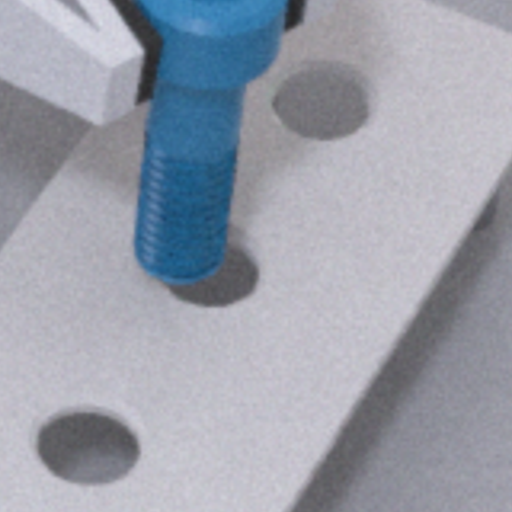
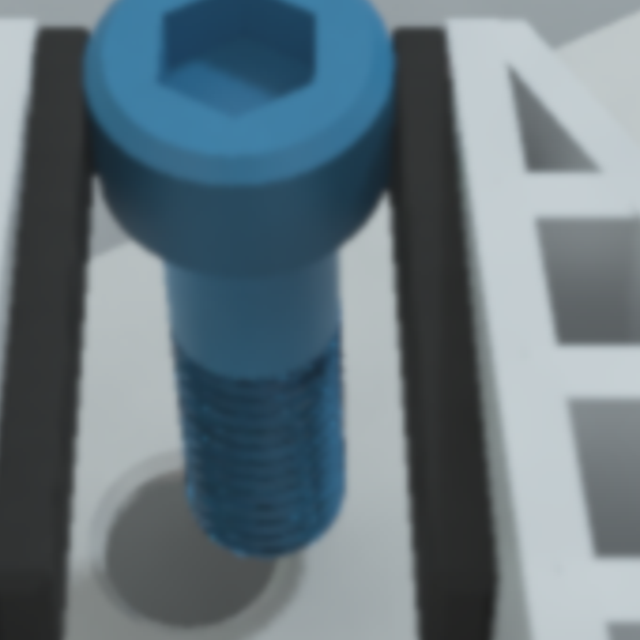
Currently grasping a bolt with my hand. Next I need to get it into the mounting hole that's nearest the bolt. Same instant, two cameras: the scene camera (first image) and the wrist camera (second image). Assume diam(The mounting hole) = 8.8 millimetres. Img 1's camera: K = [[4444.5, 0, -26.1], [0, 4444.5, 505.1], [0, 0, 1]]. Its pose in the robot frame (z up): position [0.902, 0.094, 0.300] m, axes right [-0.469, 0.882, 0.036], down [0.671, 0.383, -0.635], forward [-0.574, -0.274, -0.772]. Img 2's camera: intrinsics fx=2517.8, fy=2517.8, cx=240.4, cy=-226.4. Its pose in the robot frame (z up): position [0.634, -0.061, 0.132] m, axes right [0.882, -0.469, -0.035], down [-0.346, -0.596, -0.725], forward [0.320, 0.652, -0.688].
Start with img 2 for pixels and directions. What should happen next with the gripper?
Move the bolt 3.9 mm left. Then push it straight in.
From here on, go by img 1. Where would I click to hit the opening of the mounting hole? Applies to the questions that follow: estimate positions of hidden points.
(209, 263)
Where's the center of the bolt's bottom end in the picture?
(178, 252)
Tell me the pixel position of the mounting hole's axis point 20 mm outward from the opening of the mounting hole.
(228, 99)
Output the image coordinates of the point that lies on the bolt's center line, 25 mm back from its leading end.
(203, 42)
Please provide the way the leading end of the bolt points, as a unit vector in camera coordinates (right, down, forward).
[-0.05, 0.63, 0.77]
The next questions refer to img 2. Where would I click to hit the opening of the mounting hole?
(190, 538)
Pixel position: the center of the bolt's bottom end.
(266, 489)
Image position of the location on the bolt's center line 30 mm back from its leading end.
(240, 91)
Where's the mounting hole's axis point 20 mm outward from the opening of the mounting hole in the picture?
(168, 304)
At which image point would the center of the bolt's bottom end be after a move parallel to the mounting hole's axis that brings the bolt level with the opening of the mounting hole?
(269, 531)
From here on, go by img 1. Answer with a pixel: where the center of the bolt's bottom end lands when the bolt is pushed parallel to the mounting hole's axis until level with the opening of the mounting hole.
(175, 283)
